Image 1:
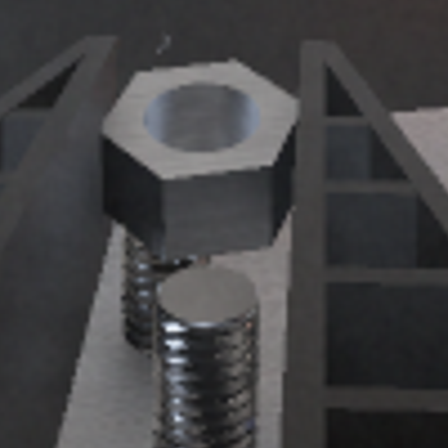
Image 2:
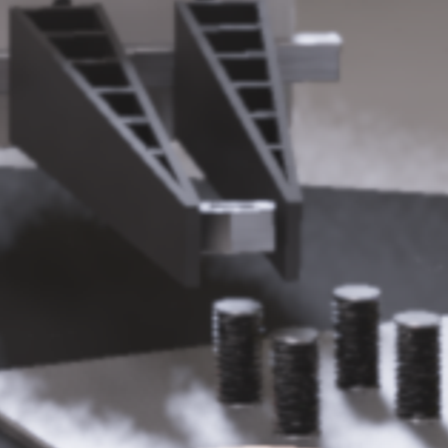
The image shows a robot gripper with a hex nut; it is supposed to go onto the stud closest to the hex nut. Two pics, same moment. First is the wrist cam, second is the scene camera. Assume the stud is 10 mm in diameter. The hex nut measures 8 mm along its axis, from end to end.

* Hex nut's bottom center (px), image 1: (203, 198)
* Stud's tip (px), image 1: (206, 293)
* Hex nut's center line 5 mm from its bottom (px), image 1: (202, 150)
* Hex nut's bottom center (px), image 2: (235, 248)
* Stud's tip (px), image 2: (238, 305)
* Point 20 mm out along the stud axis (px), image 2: (236, 208)
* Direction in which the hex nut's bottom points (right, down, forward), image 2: [0.04, 1.00, -0.02]
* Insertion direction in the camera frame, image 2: [0.03, 0.99, 0.10]
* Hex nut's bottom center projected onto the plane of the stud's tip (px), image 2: (236, 302)
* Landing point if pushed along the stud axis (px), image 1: (202, 311)
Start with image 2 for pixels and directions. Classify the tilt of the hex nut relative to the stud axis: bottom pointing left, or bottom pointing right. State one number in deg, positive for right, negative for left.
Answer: 1
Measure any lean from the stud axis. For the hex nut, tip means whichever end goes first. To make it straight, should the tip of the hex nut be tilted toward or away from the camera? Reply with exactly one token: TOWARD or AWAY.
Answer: AWAY
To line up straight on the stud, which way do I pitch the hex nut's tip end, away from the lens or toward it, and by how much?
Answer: Away from the lens, 7°
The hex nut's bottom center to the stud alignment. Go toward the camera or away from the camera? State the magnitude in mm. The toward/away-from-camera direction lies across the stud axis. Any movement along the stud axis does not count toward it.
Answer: Toward, 3 mm
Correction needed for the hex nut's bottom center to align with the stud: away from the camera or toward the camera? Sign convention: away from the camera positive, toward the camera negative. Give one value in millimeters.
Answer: -3
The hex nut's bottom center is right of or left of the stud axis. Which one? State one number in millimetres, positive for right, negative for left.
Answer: 0
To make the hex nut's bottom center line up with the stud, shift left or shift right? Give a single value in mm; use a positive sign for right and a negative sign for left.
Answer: 0
